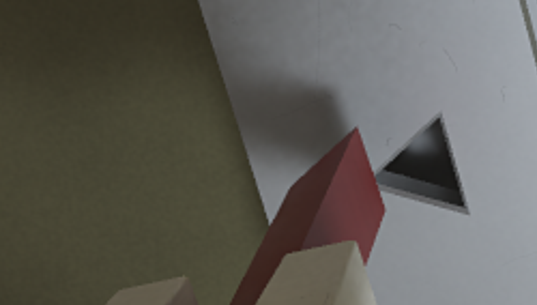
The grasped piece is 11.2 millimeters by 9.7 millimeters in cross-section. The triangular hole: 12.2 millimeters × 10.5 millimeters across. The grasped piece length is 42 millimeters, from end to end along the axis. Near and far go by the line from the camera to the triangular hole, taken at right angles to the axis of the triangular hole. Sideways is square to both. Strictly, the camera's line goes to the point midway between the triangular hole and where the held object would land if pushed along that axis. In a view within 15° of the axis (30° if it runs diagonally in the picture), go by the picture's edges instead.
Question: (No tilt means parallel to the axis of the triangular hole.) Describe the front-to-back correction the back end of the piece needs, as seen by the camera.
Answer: Leaning toward the camera
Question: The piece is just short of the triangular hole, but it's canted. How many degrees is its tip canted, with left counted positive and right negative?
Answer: +4°
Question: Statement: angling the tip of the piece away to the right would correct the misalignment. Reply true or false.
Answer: true
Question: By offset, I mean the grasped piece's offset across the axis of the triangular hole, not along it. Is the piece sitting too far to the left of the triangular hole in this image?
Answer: Yes
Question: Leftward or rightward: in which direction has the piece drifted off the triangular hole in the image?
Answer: Leftward
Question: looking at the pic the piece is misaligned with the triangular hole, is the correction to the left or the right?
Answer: to the right
